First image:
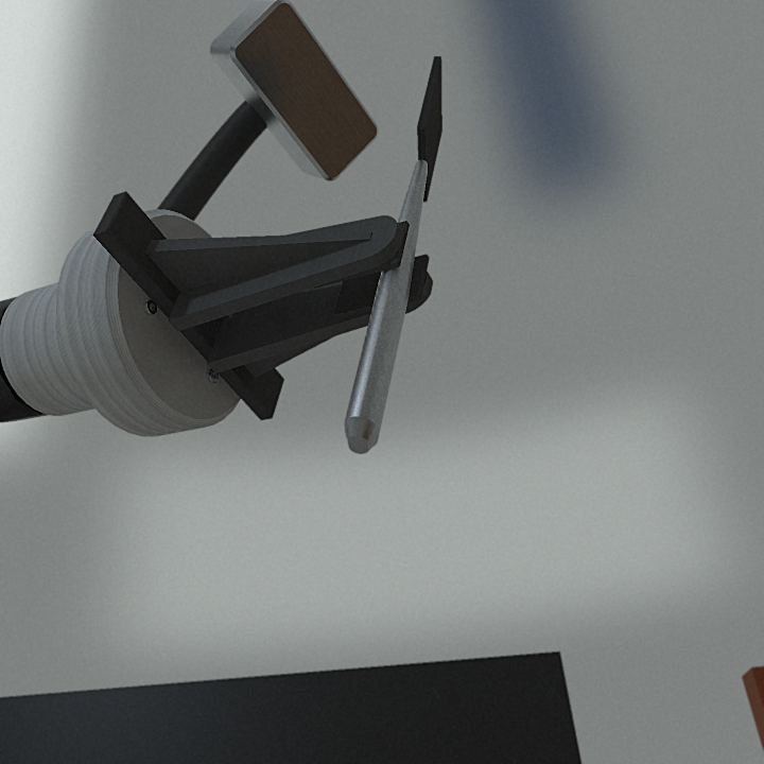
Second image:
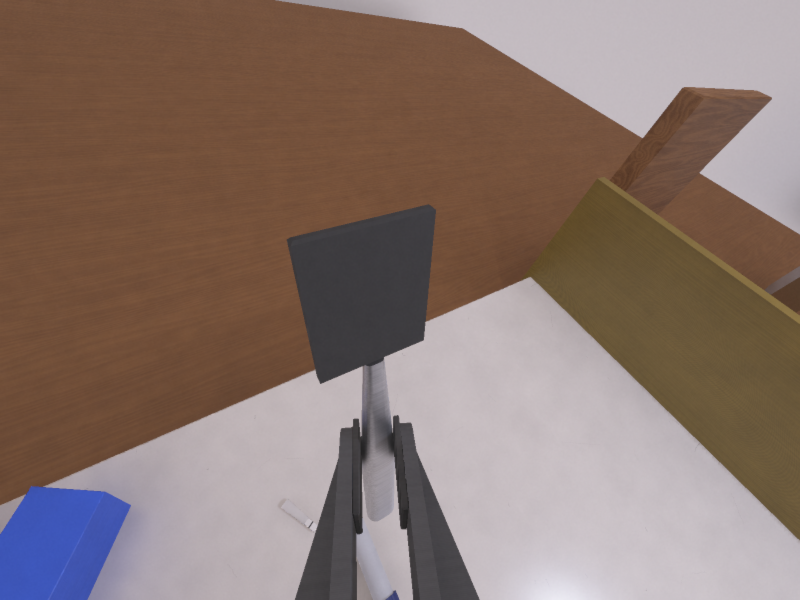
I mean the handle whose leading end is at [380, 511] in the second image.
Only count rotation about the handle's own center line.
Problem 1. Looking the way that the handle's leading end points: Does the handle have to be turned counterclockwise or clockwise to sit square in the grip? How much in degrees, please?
Clockwise, 24°
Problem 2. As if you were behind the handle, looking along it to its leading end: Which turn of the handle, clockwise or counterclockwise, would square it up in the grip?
Clockwise
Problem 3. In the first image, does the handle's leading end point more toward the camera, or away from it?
Toward
